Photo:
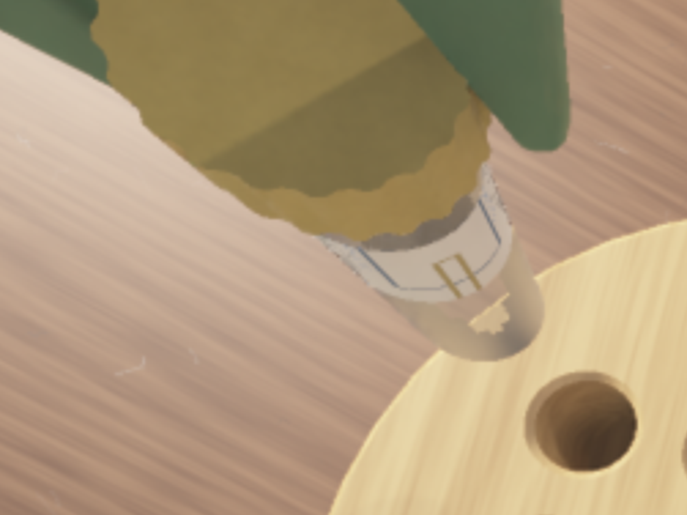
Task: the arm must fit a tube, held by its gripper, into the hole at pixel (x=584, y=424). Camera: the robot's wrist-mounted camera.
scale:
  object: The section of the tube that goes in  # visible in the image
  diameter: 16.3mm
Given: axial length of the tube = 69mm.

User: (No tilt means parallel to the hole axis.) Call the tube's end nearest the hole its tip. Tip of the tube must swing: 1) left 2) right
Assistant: 2

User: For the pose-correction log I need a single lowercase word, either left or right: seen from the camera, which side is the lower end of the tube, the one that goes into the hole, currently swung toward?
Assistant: left

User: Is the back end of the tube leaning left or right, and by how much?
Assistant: Right, 14°

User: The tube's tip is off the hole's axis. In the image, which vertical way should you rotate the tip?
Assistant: Down

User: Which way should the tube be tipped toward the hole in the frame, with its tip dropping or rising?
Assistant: dropping

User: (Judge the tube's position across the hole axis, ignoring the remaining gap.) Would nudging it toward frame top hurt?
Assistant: Yes

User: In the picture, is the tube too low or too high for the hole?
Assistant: It's too high in the picture.

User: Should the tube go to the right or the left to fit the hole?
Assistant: It should go to the right.

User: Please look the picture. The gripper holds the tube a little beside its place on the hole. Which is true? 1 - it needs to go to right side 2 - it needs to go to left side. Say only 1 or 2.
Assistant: 1
